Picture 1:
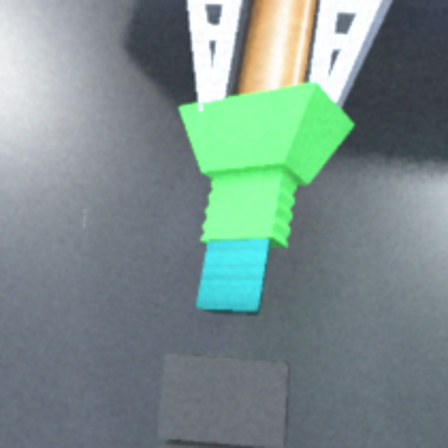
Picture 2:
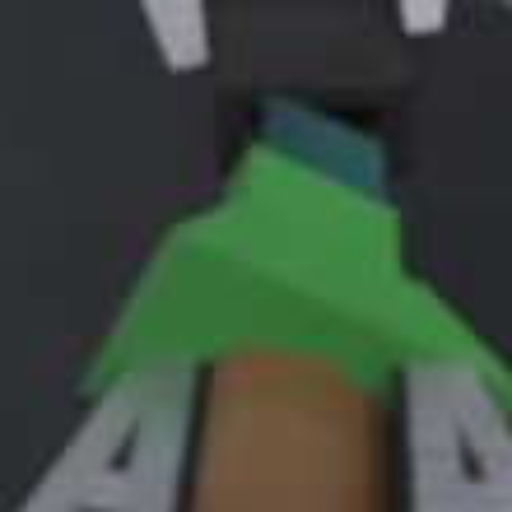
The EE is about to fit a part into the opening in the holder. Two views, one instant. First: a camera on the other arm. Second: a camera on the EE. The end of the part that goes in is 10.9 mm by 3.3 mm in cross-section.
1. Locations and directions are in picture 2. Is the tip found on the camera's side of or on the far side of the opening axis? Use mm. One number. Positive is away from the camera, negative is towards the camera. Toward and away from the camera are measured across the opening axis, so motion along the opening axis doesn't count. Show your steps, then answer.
Picture 2: tip at (316, 131), opening at (314, 130)
Picture 1: tip at (231, 312), opening at (229, 358)
Let g be the gap along the axis, d the offset away from picture 2's camera, and s the offset to the right in picture 2
s ≈ 0.2 mm
In picture 2 it looks 0.0 mm out along the axis: 0.38 g + 0.93 d = 0.0
In picture 1 it looks 6.6 mm out along the axis: 1.0 g + 0.01 d = 6.6
Solving: g = 6.6 mm, d = -2.7 mm
Final answer: -2.7
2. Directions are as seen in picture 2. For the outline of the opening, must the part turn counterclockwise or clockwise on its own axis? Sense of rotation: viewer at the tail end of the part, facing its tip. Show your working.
Across its tip, its midline runs from (264, 106) to (368, 155)
Matched to the opening, that would run from (258, 129) to (375, 132)
So it's rolled about 27° clockwise
Final answer: Counterclockwise
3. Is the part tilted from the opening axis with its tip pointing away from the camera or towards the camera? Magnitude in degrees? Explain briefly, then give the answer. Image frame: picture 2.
Tip at (316, 131)
30 mm back along its center line: (303, 367)
If it were straight, that would be at (341, 309)
The difference has a component of 55.2 px away from the camera
At about 14.28 px/mm, that's 55.2 / 14.28 = 3.9 mm
Its tail end leans asin(3.9 / 30) = 7° that way, so its tip points towards the camera
Final answer: Towards, 7°
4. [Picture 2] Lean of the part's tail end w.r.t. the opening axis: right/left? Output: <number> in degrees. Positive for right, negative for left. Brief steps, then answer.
Tip at (316, 131)
30 mm back along its center line: (303, 367)
If it were straight, that would be at (341, 309)
The difference has a component of 45.3 px left
At about 15.48 px/mm, that's 45.3 / 15.48 = 2.9 mm
Its tail end leans asin(2.9 / 30) = 6° that way, so its tip points right
Final answer: -6
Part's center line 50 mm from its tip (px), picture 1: (280, 22)
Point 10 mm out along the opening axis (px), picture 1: (234, 290)
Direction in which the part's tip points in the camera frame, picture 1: [-0.16, 0.94, -0.30]
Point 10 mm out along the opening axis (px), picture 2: (320, 176)
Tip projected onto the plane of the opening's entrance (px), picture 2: (312, 102)
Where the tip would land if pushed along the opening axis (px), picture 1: (228, 358)
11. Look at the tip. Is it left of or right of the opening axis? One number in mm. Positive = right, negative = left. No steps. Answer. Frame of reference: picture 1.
-0.2
